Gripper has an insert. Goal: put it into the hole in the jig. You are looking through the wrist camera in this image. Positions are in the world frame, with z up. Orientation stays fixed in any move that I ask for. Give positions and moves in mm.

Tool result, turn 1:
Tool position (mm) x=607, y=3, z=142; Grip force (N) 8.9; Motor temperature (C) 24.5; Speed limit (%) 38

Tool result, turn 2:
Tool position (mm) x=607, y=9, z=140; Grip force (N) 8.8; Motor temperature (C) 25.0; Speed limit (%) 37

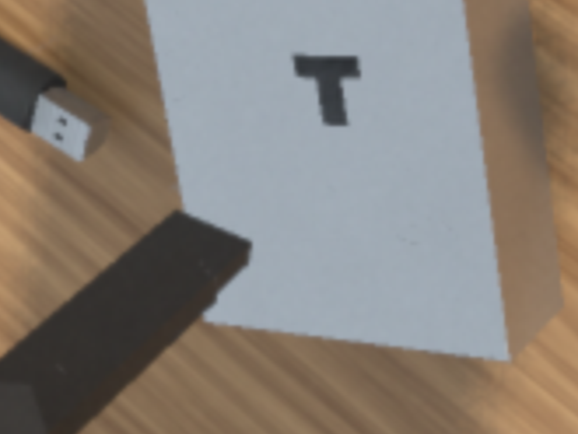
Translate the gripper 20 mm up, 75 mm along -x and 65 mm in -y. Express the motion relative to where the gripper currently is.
x=-75, y=-65, z=20

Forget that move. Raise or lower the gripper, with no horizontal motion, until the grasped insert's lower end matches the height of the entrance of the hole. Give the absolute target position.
x=607, y=9, z=88
